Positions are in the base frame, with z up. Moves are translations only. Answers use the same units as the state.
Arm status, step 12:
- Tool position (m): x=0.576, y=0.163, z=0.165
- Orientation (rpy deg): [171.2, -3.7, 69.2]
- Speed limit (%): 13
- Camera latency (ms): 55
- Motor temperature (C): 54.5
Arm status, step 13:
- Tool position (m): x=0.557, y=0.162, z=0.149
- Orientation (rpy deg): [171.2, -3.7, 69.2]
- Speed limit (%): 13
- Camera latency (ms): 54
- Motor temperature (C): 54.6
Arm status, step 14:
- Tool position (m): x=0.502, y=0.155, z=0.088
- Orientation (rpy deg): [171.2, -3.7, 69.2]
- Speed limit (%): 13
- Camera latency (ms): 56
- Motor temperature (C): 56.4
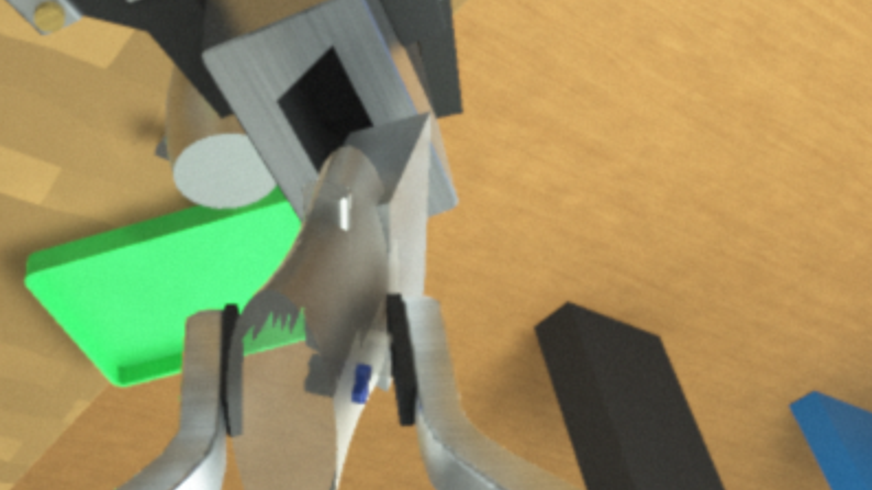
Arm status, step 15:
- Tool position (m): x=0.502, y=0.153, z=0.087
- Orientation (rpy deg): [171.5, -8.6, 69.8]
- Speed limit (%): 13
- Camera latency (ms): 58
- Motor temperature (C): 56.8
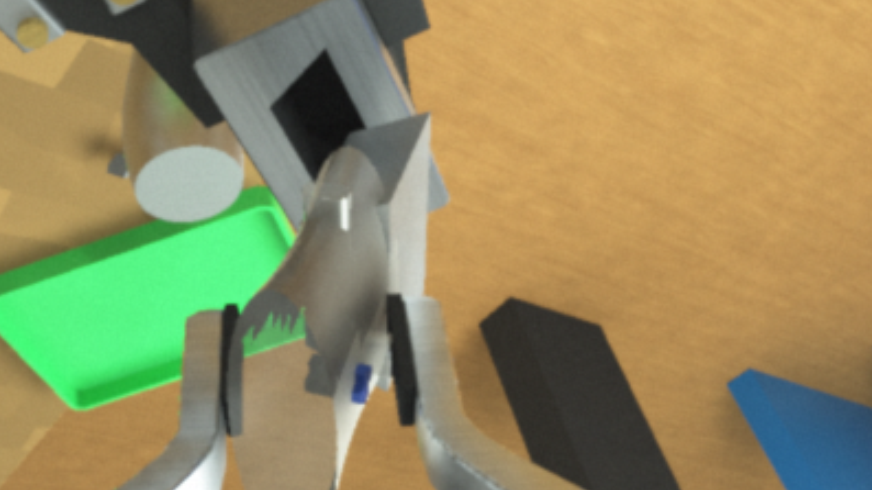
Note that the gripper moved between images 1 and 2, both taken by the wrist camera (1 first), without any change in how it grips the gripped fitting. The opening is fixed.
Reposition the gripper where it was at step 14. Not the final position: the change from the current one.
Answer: x=0.000, y=0.002, z=0.001
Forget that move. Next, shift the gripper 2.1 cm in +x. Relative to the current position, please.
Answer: x=0.021, y=0.000, z=0.000
